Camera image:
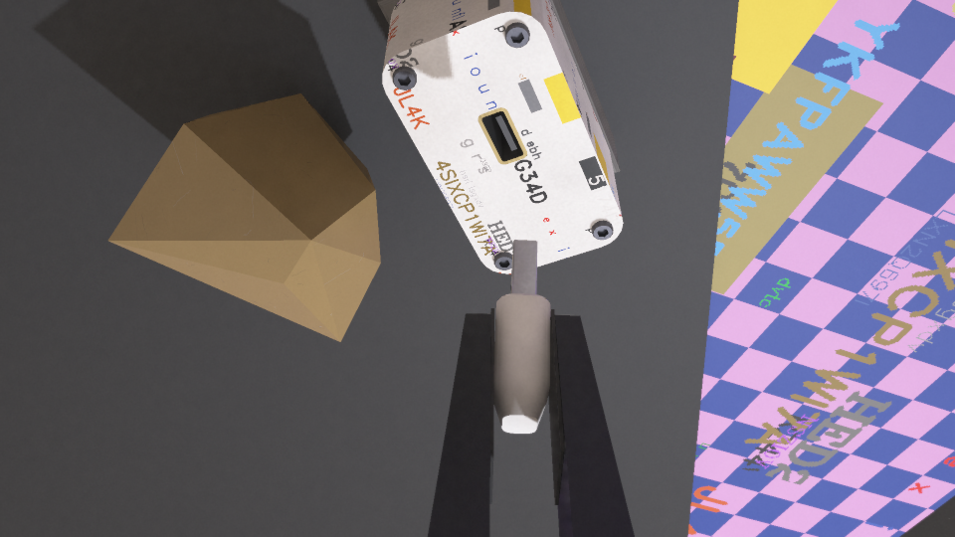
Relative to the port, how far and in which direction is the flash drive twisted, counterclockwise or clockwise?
It's twisted 24° clockwise.
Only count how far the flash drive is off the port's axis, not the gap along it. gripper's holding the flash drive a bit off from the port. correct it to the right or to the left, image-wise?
to the left
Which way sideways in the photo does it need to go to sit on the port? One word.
left
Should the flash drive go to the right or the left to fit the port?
It should go to the left.
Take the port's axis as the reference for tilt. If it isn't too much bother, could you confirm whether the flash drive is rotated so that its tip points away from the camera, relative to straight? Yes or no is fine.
No
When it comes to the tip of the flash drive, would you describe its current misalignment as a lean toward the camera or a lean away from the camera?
Toward
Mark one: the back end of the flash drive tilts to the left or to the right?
left
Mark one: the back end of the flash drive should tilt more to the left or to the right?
right
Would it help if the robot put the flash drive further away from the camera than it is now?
No
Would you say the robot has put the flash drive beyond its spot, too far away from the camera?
Yes
